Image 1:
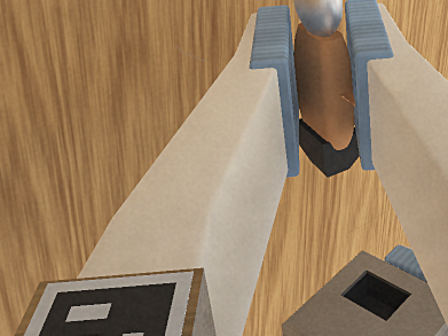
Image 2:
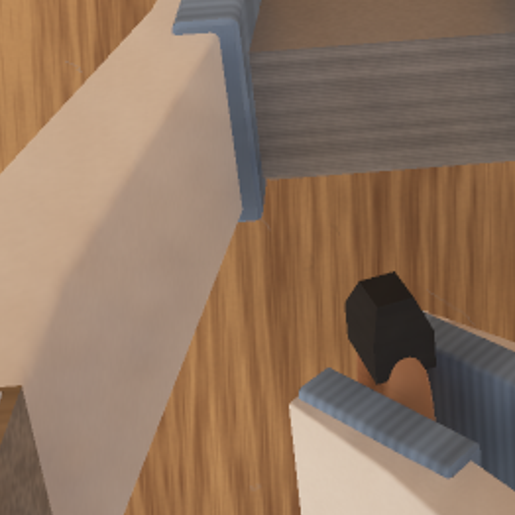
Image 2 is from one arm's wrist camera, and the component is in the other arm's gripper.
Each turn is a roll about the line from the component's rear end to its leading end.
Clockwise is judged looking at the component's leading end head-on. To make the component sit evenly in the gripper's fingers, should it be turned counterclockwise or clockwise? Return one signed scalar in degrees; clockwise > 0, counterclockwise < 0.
-27.7

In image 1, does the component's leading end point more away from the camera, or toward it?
Away

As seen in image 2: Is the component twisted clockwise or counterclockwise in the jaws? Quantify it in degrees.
Clockwise, 27.7°

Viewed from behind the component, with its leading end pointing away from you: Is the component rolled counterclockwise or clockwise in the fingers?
Counterclockwise

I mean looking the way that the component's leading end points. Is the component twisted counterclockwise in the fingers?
Yes
